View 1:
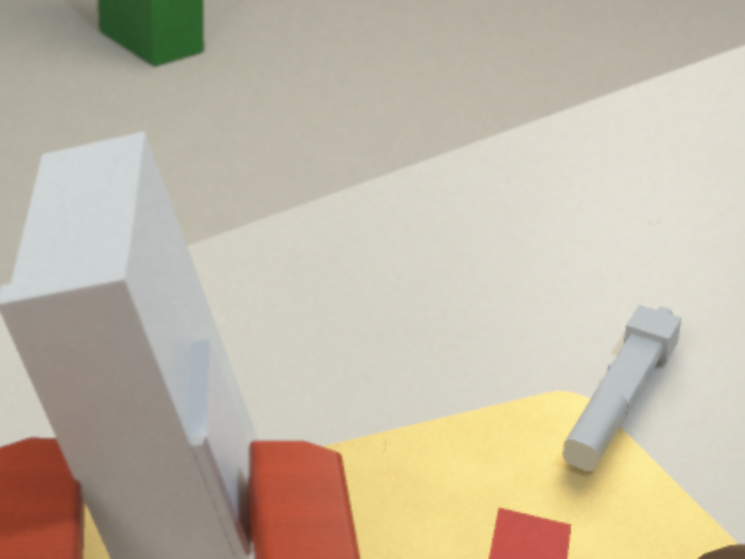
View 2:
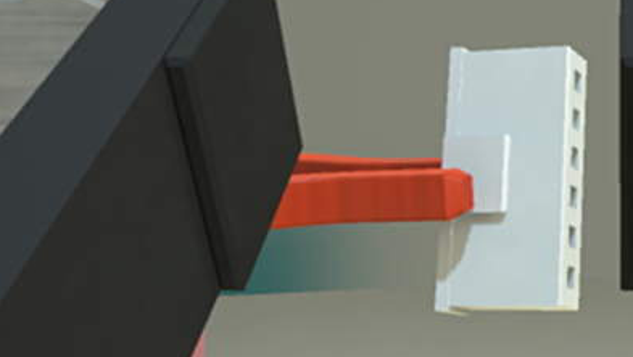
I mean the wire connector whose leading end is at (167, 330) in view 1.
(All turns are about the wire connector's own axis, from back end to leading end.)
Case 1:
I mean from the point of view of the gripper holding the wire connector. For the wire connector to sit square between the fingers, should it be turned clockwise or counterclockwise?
clockwise
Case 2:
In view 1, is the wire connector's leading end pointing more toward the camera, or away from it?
away
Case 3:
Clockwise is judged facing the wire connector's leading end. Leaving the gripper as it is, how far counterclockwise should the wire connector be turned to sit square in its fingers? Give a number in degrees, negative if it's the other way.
17
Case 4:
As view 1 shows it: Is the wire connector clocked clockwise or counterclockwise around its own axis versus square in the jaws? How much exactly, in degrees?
counterclockwise, 17°
